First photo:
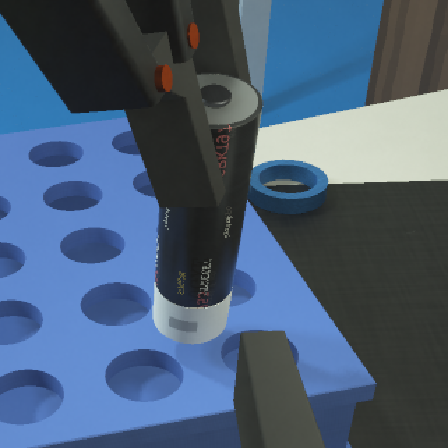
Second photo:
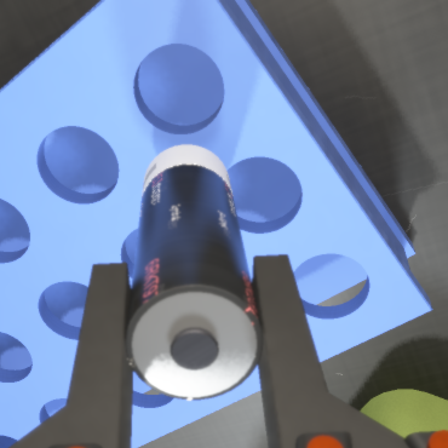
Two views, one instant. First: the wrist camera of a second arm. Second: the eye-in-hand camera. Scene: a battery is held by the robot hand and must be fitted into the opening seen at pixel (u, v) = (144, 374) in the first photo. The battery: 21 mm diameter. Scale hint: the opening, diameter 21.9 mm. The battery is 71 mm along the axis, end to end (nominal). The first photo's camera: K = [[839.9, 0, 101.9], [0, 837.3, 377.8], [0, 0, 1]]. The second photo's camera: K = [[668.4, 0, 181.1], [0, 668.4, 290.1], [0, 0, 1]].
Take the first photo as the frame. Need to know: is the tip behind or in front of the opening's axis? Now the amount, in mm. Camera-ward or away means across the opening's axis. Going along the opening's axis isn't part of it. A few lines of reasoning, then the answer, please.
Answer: The first photo: tip at x=189, y=316, opening at x=144, y=374
The second photo: tip at x=186, y=186, opening at x=259, y=196
Let g be the gap along the axis, d the offset away from the first photo's camera, and s the offset to the right in the first photo
s ≈ 12.4 mm
In the first photo it looks 16.3 mm out along the axis: 0.74 g + 0.67 d - 0.02 s = 16.3
In the second photo it looks -17.8 mm across the axis (right is positive): -0.93 d - 0.37 s = -17.8
Solving: g = 9.5 mm, d = 14.2 mm
Final answer: 14.2 mm behind

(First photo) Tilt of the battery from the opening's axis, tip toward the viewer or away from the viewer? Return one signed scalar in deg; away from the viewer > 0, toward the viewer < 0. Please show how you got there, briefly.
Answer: Tip at x=189, y=316
50 mm back along its center line: x=205, y=173
If it were straight, that would be at x=196, y=153
The difference has a component of 16.8 px toward the viewer
At about 2.03 px/mm, that's 16.8 / 2.03 = 8.3 mm
Its rear end leans asin(8.3 / 50) = 10° that way, so its tip points away from the viewer
Final answer: 10

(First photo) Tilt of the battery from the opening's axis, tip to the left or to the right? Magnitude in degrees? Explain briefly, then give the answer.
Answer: Tip at x=189, y=316
50 mm back along its center line: x=205, y=173
If it were straight, that would be at x=196, y=153
The difference has a component of 8.7 px to the right
At about 4.23 px/mm, that's 8.7 / 4.23 = 2.1 mm
Its rear end leans asin(2.1 / 50) = 2° that way, so its tip points to the left
Final answer: 2° left
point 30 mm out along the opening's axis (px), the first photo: x=143, y=287
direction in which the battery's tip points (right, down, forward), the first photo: [0.01, 0.62, 0.79]
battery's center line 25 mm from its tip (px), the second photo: x=188, y=227
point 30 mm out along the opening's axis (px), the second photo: x=254, y=257
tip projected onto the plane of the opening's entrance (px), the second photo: x=191, y=170
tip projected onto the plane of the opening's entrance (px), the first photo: x=188, y=342
